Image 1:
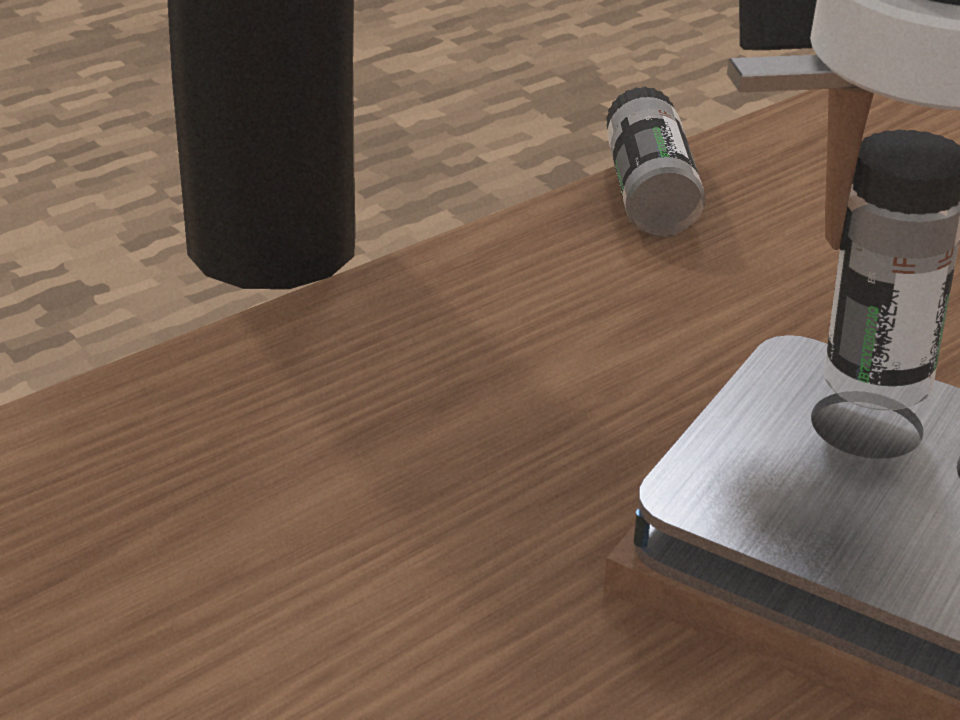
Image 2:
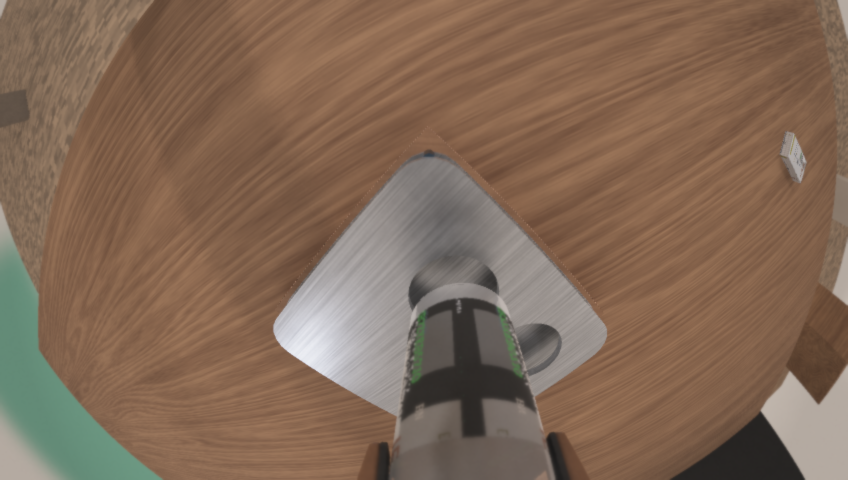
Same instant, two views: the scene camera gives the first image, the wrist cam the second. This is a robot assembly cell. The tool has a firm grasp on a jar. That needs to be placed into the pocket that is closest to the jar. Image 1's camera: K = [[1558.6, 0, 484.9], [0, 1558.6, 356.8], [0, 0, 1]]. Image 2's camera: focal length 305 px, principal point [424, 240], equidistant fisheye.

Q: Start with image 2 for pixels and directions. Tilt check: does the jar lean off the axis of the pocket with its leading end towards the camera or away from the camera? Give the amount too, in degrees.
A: away, 1°

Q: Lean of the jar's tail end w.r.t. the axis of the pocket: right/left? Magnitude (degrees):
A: left, 2°

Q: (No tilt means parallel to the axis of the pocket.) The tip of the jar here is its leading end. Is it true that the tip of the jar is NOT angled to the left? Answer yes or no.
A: yes

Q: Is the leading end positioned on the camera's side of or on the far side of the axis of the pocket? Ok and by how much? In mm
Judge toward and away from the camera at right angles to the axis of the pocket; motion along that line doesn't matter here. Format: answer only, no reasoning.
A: 0 mm
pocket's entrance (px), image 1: [866, 423]
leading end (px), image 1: [877, 382]
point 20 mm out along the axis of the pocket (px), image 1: [876, 378]
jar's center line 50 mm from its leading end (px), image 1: [896, 259]
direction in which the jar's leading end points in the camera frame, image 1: [0.02, 0.82, 0.57]
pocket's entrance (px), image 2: [454, 296]
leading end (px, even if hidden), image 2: [460, 322]
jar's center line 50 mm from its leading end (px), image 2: [468, 436]
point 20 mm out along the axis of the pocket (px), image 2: [457, 326]
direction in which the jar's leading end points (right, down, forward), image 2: [0.05, -0.38, 0.93]
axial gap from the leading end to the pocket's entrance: 18 mm
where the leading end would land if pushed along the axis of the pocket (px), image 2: [456, 296]
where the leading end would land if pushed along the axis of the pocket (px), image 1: [869, 423]

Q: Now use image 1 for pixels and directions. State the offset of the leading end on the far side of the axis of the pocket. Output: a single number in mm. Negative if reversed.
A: 1

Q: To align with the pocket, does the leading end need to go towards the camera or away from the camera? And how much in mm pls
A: towards, 1 mm
